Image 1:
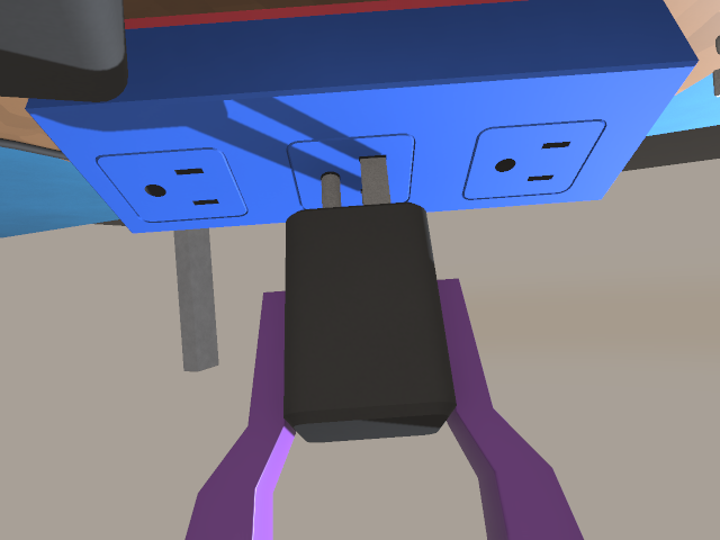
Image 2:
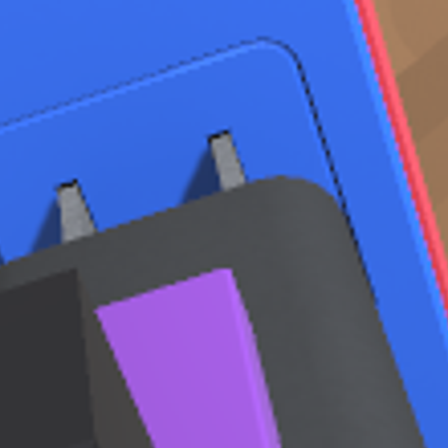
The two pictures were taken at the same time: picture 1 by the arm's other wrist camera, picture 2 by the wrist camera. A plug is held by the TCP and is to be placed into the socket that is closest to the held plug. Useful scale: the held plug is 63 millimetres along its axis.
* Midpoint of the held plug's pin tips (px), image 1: (353, 177)
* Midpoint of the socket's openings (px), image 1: (353, 176)
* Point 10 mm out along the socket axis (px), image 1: (355, 208)
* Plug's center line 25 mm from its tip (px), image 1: (359, 261)
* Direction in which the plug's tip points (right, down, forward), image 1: [-0.06, -0.88, 0.47]
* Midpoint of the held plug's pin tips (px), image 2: (174, 241)
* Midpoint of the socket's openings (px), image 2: (173, 240)
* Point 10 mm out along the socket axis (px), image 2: (187, 313)
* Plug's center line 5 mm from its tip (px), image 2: (181, 276)
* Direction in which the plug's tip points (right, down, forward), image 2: [-0.07, -0.52, 0.85]
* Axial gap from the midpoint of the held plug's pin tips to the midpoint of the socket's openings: 0.1 mm
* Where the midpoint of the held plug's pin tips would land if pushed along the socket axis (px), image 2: (174, 240)
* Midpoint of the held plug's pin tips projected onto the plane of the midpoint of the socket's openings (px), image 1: (353, 176)
